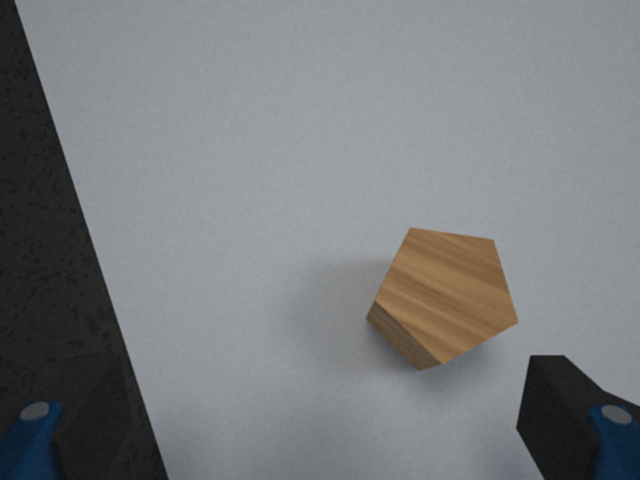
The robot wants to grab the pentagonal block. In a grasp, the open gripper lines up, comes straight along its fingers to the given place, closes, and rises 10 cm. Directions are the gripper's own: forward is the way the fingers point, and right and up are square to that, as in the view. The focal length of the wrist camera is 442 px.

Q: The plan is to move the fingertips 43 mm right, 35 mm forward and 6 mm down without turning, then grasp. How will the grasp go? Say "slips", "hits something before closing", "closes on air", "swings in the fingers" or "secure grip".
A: secure grip

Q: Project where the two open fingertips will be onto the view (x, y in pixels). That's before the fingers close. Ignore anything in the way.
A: [309, 335] and [610, 336]

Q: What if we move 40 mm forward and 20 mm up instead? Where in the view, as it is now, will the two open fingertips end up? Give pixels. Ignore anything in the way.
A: [170, 253] and [478, 254]

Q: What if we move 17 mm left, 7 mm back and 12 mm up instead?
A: [29, 366] and [468, 368]

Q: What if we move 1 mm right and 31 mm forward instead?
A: [171, 323] and [481, 324]

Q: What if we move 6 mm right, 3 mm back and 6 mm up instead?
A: [143, 378] and [561, 381]

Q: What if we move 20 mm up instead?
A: [113, 318] and [536, 320]

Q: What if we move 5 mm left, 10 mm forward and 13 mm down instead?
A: [132, 405] and [481, 407]
